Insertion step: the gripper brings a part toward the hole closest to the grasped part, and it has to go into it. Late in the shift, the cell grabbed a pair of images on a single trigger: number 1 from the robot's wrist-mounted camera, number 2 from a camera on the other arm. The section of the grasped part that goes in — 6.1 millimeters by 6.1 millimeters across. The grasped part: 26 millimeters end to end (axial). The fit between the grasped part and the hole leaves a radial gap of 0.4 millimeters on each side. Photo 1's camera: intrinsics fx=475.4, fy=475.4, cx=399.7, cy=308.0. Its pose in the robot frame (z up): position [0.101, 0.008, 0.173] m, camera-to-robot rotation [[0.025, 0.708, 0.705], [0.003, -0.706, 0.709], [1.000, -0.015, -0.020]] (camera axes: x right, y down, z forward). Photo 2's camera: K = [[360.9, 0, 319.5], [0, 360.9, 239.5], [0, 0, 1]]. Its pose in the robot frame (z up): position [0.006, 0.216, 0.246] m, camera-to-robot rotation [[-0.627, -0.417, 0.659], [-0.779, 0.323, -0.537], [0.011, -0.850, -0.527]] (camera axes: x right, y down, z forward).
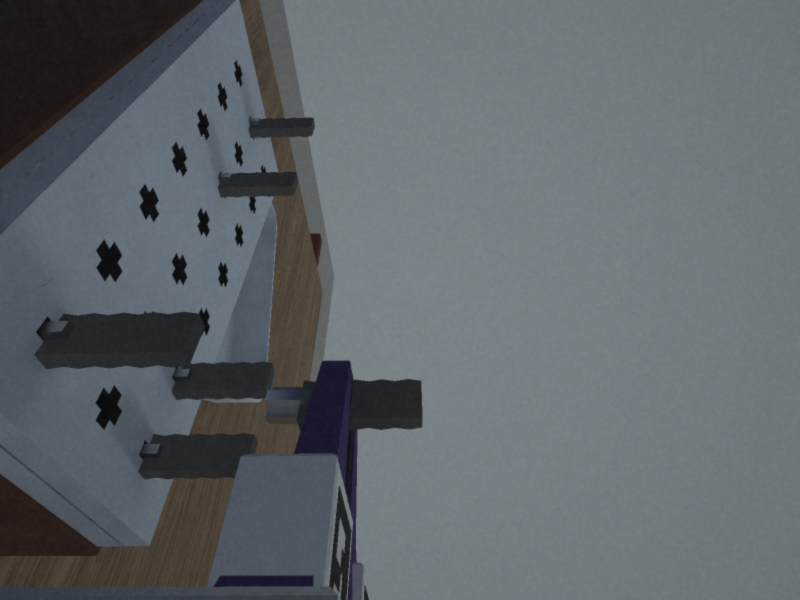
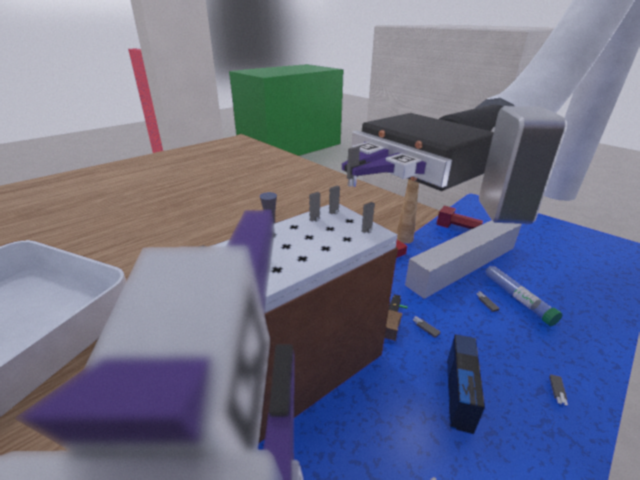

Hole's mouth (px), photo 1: [109, 407]
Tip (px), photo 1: [270, 405]
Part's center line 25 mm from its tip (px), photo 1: [415, 403]
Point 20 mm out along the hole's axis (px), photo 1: [223, 405]
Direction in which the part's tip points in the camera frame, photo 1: [-1.00, 0.02, 0.02]
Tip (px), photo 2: [351, 185]
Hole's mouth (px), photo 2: [349, 221]
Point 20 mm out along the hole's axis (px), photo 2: [351, 196]
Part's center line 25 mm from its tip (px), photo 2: [354, 149]
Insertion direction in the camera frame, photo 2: [-0.01, 0.85, 0.53]
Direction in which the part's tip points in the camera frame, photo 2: [-0.01, 0.85, 0.53]
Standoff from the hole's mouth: 28.1 mm
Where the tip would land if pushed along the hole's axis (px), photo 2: [349, 221]
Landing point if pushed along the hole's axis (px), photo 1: [109, 407]
